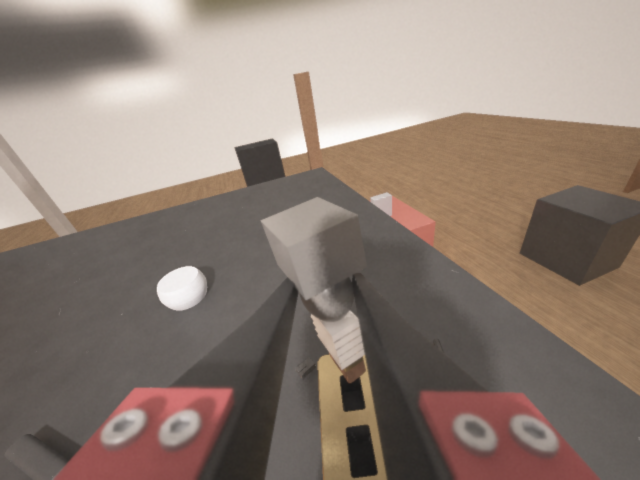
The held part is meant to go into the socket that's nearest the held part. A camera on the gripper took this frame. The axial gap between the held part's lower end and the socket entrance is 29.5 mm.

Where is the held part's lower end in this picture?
[349, 368]

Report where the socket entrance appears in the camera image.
[351, 391]

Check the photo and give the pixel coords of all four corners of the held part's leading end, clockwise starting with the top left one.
[335, 363], [348, 355], [363, 374], [350, 383]

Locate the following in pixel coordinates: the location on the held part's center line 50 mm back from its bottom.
[333, 315]

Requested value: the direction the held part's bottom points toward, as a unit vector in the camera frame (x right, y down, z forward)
[0.23, 0.84, 0.49]

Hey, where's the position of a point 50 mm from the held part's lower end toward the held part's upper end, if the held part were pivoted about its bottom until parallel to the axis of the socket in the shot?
[340, 318]

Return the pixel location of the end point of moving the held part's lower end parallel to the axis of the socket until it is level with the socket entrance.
[352, 391]

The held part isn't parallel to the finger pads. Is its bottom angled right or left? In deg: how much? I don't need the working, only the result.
Right, 13°

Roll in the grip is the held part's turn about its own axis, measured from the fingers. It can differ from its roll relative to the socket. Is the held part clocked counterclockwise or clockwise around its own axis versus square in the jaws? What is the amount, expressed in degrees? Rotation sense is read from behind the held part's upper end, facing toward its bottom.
Counterclockwise, 29°

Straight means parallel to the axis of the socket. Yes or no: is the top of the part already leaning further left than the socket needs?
yes

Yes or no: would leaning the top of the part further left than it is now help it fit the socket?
no

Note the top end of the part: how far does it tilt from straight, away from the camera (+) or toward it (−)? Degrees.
4°

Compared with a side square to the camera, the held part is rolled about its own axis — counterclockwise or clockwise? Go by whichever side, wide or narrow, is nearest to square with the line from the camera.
Counterclockwise

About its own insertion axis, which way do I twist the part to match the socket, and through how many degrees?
Clockwise, through 26 degrees.

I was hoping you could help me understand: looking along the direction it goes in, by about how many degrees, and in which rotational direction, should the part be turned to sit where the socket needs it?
26° clockwise
